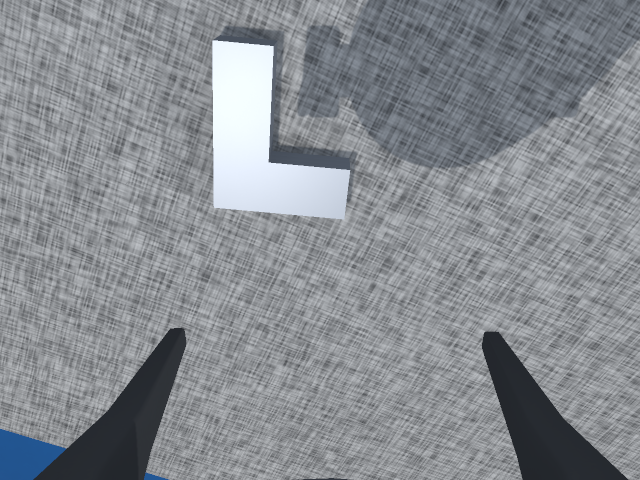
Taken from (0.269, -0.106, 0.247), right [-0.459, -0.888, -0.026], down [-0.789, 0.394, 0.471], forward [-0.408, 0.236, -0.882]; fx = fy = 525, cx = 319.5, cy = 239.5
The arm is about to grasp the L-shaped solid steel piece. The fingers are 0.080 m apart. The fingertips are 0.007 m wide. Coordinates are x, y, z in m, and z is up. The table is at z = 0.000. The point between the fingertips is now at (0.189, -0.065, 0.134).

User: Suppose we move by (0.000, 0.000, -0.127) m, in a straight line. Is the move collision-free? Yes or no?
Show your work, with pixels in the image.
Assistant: Path of the gripper's tip: (333, 337) to (334, 170)
Height above the table: 0.134 m to 0.008 m
After 0.118 m, a finger hits the L-shaped solid steel piece at (248, 182).
Answer: No
